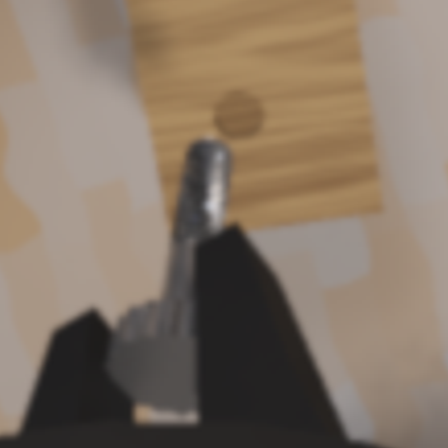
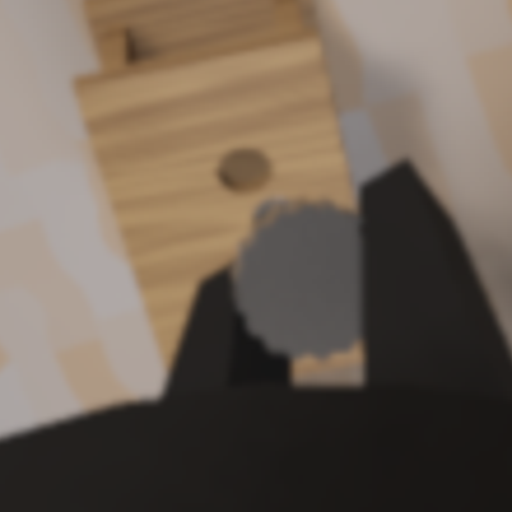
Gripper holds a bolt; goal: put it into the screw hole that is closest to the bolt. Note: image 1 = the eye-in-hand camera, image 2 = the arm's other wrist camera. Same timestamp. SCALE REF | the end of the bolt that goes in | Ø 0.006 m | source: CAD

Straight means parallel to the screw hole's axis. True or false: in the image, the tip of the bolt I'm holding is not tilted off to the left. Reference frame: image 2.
False

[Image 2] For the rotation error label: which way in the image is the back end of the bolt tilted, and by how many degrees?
Right, 4°

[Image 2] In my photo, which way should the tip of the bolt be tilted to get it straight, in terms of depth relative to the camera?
Toward the camera

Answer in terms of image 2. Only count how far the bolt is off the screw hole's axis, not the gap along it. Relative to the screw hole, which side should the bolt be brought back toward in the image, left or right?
Left

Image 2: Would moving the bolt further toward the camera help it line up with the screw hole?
No
